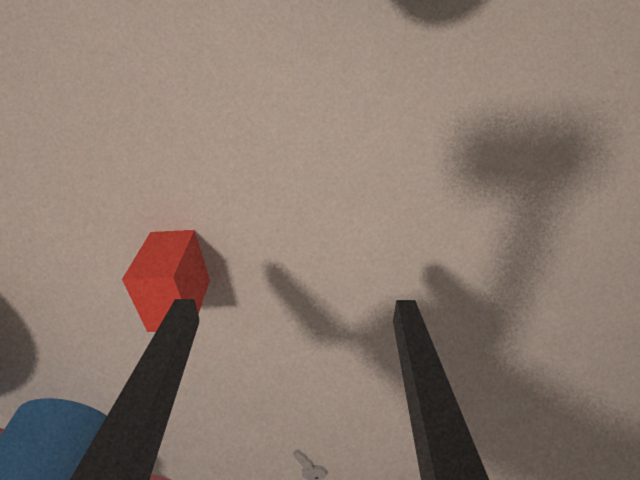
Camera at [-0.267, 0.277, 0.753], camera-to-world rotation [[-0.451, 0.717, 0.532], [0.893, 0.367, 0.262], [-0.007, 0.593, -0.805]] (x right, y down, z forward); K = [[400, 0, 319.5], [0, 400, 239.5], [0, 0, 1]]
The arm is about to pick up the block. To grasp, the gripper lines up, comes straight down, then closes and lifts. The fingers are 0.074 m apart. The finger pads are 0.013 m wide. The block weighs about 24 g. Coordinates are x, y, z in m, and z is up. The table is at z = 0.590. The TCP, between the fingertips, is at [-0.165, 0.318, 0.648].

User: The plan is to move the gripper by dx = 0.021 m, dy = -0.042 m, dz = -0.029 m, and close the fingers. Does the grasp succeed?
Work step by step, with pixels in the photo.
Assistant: Open fingertips: [105, 260] and [276, 261]
Their height above the table: 0.029 m
Way in: clear.
The fingers overlap it by 0.006 m from their tips.
They only catch its edge, so the first finger pushes it aside.
Answer: No.
